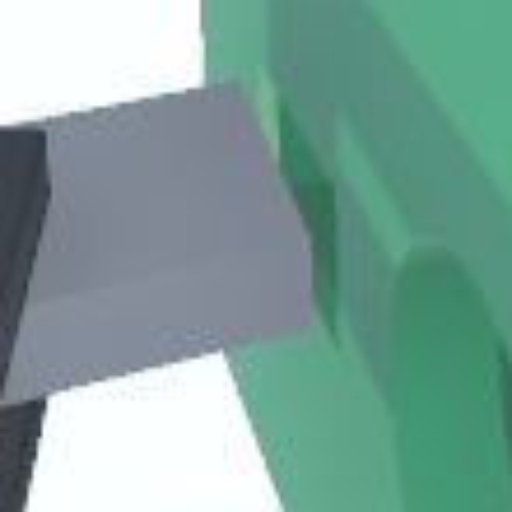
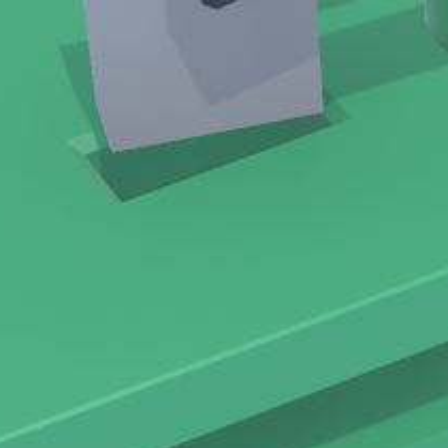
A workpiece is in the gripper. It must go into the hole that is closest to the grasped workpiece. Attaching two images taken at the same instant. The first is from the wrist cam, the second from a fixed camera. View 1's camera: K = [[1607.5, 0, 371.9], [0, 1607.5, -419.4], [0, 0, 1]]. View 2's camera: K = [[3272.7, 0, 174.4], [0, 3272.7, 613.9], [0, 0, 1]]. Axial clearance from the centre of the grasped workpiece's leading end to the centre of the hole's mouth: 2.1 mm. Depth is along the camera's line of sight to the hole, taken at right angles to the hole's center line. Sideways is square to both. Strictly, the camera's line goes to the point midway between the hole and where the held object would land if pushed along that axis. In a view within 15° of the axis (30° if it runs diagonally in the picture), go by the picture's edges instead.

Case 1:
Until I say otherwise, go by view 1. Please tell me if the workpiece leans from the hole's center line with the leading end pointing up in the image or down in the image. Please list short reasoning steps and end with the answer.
Leading end at (272, 196)
10 mm back along its center line: (153, 223)
If it were straight, that would be at (152, 215)
The difference has a component of 7.3 px down in the image
At about 13.27 px/mm, that's 7.3 / 13.27 = 0.6 mm
Its rear end leans asin(0.6 / 10) = 3° that way, so its leading end points up in the image
Answer: up
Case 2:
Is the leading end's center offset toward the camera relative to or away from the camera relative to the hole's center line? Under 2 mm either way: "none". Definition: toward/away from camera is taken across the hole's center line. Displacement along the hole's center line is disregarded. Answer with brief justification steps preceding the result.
View 1: leading end at (272, 196), hole at (295, 194)
View 2: leading end at (208, 108), hole at (207, 130)
Let g be the gap along the axis, d the offset away from view 1's camera, and s the offset downward in view 1
s ≈ -0.1 mm
In view 1 it looks 1.8 mm out along the axis: 0.98 g + 0.22 d = 1.8
In view 2 it looks 0.5 mm across the axis (right is positive): -0.69 d + 0.72 s = 0.5
Solving: g = 2.0 mm, d = -0.8 mm
Answer: none
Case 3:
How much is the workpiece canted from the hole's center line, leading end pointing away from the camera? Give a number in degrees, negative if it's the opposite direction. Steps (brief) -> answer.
If it were straight, the workpiece would be seen about 78° from end-on
It's seen about 78° from end-on
Its rear end leans 78 - 78 = 0°
Answer: 0
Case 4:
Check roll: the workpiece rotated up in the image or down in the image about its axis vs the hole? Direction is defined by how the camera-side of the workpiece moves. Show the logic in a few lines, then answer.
Across its leading end, its midline runs from (272, 153) to (273, 238)
Matched to the hole, that would run from (269, 147) to (276, 245)
So it's rolled about 12° down in the image
Answer: down
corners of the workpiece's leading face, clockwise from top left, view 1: (238, 79), (311, 238), (311, 329), (240, 160)
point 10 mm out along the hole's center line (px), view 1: (176, 213)
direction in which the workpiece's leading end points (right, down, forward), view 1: [0.94, -0.09, 0.32]
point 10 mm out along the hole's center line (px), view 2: (194, 43)
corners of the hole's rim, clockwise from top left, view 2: (81, 143), (290, 68), (333, 116), (121, 193)
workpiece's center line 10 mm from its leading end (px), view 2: (200, 22)
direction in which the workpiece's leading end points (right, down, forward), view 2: [0.08, 0.72, 0.69]
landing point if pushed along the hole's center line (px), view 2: (211, 125)
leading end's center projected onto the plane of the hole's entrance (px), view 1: (297, 192)
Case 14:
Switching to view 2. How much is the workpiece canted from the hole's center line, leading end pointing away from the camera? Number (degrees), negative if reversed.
2
